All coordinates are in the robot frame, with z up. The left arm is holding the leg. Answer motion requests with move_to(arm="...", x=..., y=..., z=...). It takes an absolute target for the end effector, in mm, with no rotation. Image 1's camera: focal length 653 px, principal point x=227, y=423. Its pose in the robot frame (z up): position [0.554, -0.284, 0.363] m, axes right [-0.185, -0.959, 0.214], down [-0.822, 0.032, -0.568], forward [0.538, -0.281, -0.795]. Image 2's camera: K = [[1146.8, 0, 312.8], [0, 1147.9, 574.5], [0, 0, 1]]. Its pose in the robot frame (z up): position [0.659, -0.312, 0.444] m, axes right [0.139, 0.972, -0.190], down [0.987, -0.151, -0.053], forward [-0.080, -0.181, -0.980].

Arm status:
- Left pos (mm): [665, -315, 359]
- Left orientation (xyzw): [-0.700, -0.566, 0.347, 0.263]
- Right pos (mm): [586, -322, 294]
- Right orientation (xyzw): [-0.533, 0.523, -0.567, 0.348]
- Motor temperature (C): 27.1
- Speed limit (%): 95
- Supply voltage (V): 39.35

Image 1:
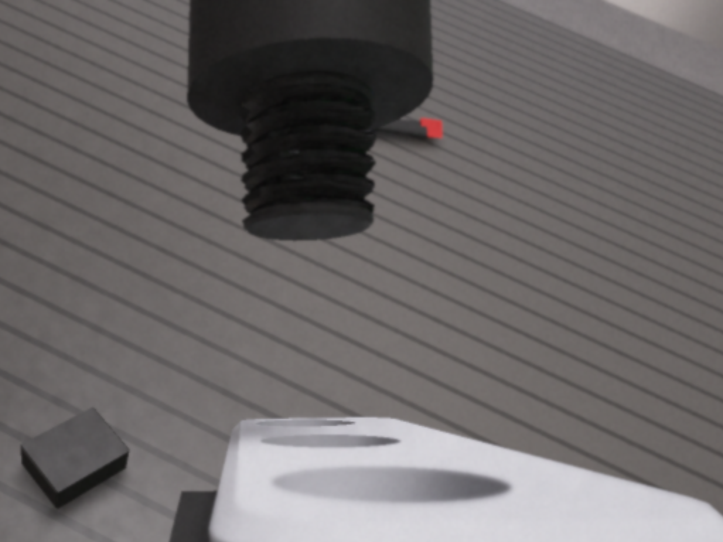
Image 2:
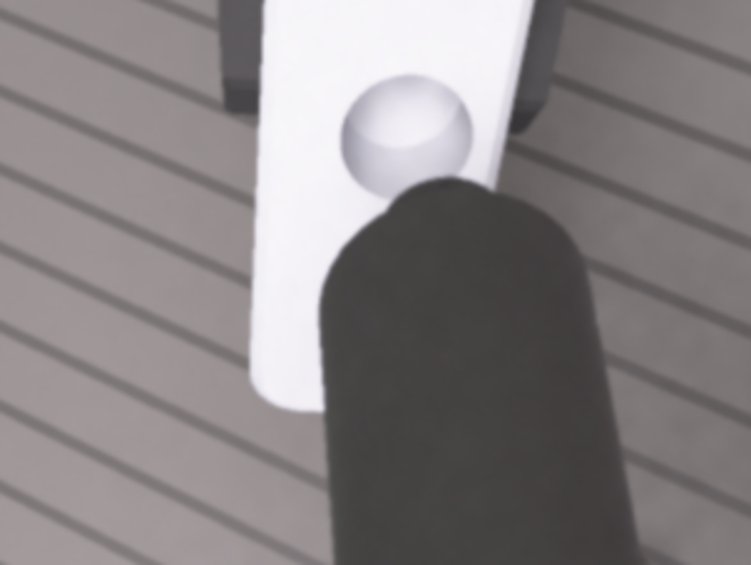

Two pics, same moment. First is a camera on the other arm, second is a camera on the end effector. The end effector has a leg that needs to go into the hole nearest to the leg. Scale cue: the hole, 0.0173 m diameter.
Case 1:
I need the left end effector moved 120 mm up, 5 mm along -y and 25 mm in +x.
move_to(arm="left", x=690, y=-320, z=479)
